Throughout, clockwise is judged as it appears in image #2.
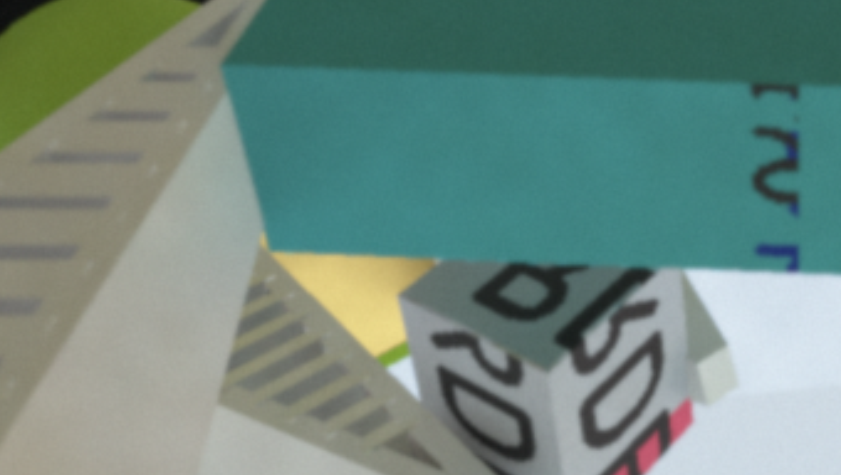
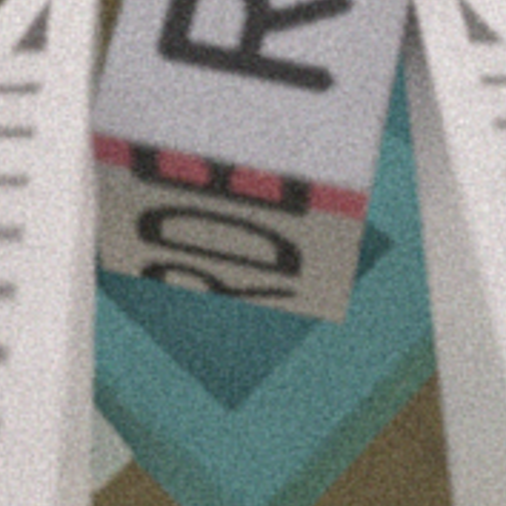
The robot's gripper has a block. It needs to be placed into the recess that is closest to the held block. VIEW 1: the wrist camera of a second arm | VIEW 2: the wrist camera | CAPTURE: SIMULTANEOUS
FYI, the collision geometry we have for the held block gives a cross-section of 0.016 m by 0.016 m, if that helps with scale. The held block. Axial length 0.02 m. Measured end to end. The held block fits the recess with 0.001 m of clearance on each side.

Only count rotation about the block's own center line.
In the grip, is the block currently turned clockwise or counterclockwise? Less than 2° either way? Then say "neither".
Clockwise

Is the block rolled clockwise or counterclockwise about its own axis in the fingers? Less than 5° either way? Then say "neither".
Clockwise
